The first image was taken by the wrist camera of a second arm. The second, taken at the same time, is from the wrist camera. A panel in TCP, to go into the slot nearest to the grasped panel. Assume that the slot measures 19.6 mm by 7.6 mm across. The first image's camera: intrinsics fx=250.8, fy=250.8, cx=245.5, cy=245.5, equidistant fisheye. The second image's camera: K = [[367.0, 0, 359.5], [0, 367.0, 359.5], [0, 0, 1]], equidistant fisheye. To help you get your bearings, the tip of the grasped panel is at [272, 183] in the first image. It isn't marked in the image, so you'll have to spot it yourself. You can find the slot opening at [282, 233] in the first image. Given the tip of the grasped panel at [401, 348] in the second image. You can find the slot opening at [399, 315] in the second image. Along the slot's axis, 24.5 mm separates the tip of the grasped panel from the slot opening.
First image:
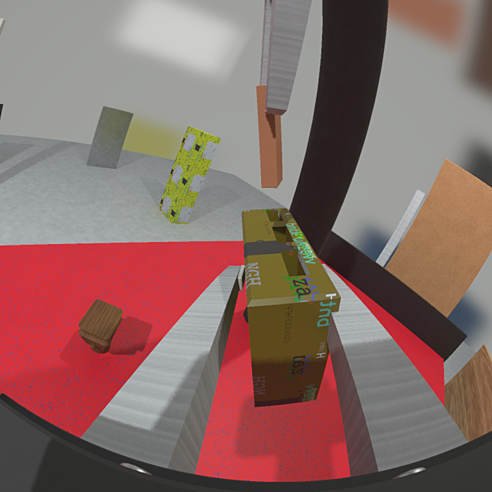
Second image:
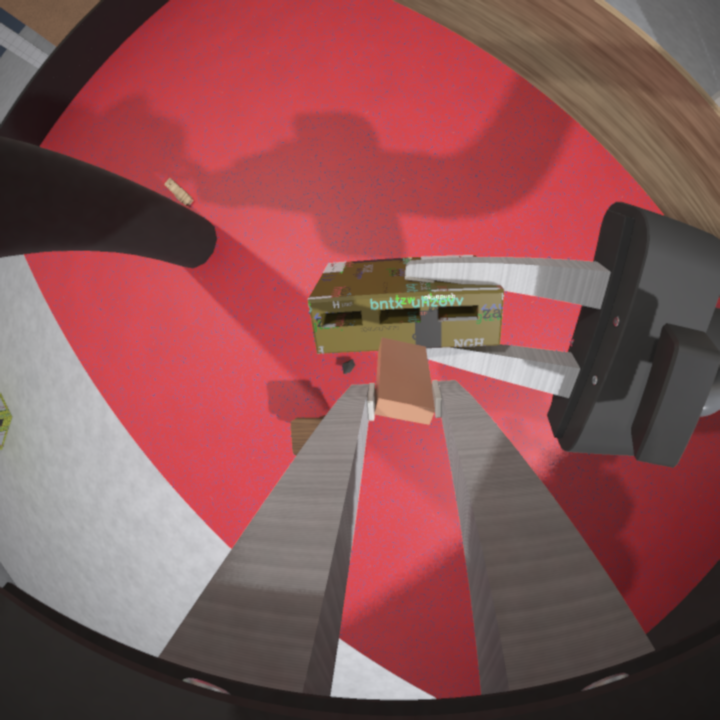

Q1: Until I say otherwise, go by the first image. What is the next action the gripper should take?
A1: Roll the panel 17 degrees anticlockwise, as seen from its back end. Shift the panel 4 mm to the right and 1 mm further from the camera. Then slide it straight in.
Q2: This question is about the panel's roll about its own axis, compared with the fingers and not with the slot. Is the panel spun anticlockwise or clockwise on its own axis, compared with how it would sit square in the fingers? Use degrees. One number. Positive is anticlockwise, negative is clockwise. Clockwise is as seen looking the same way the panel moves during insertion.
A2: -17
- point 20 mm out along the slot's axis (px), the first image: [281, 192]
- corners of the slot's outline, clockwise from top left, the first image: [271, 227], [286, 226], [294, 241], [277, 243]
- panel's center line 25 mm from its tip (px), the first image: [270, 126]
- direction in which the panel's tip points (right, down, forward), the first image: [0.06, 0.90, 0.43]
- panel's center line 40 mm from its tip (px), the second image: [404, 408]
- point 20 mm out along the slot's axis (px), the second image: [400, 335]
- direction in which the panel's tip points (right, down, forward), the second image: [0.08, -0.51, 0.86]
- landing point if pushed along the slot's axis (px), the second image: [400, 323]
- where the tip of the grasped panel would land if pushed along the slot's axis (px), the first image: [274, 234]
